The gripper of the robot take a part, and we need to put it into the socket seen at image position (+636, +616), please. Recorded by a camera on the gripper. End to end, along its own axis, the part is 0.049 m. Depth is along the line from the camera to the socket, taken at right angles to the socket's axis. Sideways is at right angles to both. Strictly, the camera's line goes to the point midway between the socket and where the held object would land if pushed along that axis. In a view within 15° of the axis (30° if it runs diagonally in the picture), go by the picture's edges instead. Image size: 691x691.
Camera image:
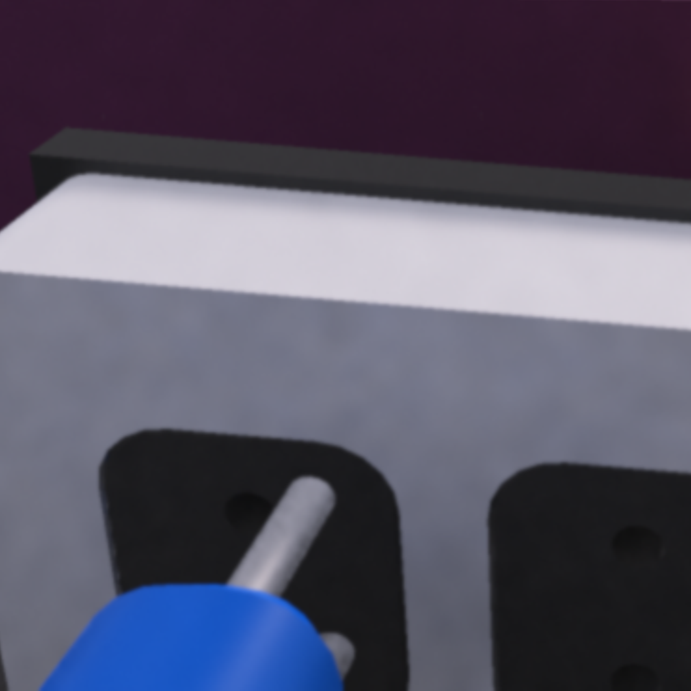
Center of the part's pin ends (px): (324, 571)
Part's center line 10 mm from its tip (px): (275, 657)
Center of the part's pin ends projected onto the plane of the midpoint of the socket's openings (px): (364, 500)
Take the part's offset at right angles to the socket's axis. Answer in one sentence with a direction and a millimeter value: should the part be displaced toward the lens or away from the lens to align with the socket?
It should be displaced 3.1 mm away from the lens.
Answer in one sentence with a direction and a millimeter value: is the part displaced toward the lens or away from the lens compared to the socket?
It is displaced 3.1 mm toward the lens.
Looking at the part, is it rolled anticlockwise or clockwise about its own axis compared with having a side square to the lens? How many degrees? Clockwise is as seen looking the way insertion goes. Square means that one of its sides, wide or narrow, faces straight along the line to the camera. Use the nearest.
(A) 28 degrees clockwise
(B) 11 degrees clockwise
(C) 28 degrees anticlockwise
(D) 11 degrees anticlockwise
C
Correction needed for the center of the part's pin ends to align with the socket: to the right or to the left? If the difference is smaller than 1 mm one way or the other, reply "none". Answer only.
Right
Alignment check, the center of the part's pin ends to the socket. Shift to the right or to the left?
Right
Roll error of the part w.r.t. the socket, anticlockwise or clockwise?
Anticlockwise
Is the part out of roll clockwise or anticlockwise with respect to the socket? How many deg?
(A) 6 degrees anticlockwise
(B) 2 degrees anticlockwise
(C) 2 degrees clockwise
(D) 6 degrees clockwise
B
